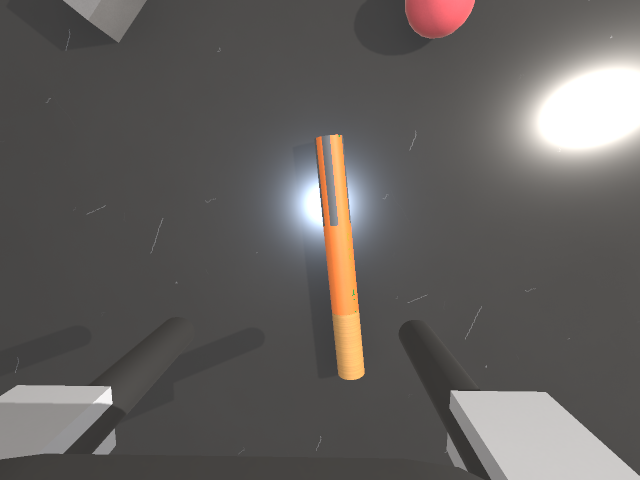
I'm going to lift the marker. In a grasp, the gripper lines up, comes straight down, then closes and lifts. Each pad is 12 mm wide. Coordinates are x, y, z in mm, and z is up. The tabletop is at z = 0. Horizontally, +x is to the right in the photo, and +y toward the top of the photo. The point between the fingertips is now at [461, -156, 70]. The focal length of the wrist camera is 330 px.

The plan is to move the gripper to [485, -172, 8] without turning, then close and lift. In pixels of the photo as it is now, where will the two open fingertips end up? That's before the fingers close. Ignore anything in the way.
[275, 314] and [413, 316]

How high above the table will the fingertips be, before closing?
8 mm

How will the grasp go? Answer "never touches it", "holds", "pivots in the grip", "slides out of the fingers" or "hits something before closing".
holds
